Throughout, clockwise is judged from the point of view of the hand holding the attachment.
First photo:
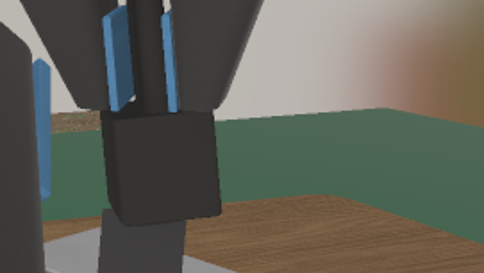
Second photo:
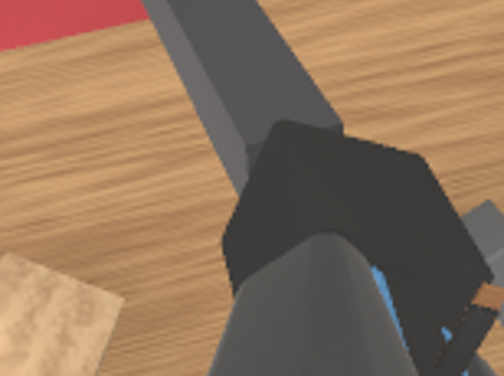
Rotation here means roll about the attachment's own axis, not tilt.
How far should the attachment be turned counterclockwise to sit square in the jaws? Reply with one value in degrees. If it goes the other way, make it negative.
-27
